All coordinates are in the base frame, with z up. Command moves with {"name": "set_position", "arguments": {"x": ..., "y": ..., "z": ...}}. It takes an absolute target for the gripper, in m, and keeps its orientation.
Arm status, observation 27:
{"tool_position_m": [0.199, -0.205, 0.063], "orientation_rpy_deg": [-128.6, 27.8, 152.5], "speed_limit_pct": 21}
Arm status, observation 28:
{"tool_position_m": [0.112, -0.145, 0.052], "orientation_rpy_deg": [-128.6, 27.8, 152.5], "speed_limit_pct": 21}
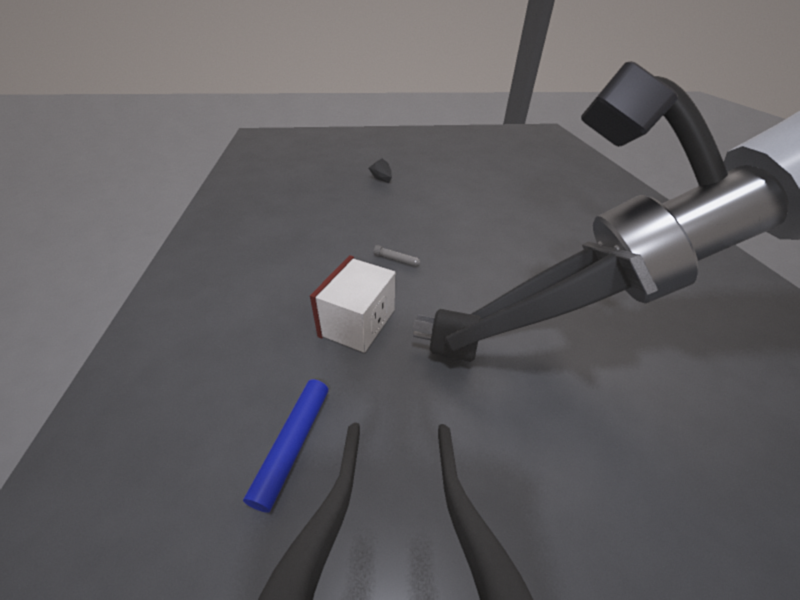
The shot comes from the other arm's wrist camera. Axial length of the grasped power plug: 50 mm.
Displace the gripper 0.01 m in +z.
{"name": "set_position", "arguments": {"x": 0.112, "y": -0.145, "z": 0.062}}
